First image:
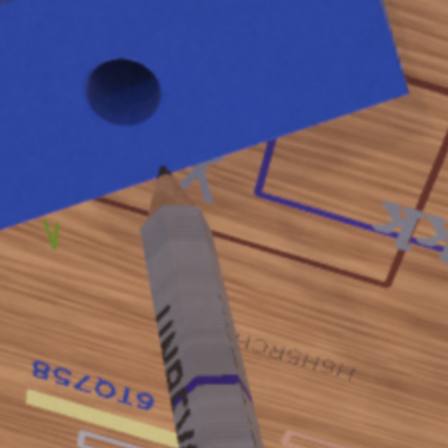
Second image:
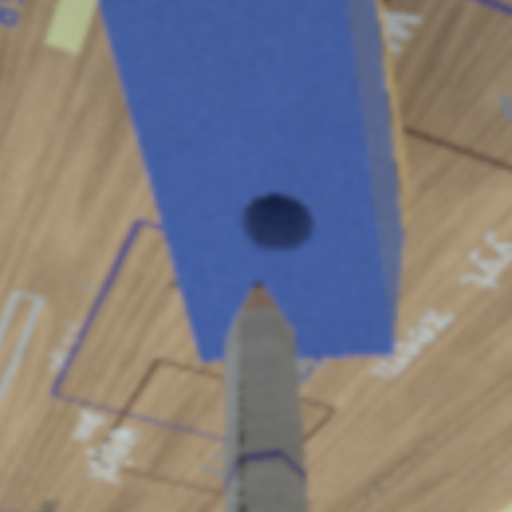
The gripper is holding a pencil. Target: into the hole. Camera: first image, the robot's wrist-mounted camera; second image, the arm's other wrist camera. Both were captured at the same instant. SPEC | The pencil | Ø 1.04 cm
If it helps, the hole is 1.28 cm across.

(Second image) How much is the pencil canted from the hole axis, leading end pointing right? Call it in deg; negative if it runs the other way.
-7.7
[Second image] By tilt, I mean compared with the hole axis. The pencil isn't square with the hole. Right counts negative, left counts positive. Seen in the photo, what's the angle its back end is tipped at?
-7.7°
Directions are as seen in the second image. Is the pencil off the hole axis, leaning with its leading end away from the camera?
yes
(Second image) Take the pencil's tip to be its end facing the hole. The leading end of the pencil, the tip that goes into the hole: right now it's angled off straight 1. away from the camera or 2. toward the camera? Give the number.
1
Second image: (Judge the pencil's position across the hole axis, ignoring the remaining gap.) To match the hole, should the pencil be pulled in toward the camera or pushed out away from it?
Pushed out
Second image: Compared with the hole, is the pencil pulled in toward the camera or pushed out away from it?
Pulled in
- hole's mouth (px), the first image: (123, 95)
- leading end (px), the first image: (162, 168)
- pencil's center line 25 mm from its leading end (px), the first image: (187, 283)
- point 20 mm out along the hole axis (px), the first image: (114, 157)
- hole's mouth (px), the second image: (277, 225)
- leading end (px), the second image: (258, 283)
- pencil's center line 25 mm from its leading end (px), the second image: (261, 379)
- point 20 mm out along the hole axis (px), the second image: (261, 298)
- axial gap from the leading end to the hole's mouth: 25 mm
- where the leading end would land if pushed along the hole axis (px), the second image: (279, 189)
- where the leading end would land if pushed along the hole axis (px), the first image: (168, 88)
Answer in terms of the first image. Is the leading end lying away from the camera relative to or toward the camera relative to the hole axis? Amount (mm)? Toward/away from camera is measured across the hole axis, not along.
toward, 2 mm
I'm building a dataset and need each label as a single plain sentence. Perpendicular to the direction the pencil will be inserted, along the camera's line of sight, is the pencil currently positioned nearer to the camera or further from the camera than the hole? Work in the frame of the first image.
It is positioned nearer to the camera.
